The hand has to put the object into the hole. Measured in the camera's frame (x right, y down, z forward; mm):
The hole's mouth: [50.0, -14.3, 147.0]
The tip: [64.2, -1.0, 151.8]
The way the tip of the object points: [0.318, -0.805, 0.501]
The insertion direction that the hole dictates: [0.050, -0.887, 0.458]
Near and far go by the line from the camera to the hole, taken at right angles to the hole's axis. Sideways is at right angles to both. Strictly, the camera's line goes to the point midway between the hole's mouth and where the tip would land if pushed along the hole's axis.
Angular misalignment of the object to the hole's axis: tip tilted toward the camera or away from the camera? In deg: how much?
Away, 10°

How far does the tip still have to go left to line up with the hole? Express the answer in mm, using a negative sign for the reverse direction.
9.5

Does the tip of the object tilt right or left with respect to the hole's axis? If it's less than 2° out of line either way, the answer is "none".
Right

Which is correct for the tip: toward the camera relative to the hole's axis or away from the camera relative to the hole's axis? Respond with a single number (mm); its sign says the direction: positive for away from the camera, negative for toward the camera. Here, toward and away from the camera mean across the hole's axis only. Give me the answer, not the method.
15.2
